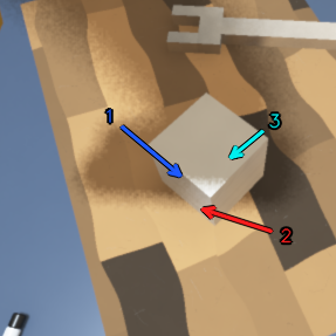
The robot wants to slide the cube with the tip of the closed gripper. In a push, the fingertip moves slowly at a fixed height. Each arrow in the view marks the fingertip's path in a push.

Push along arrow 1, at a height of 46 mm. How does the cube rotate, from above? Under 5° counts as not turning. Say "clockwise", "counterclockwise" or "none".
counterclockwise
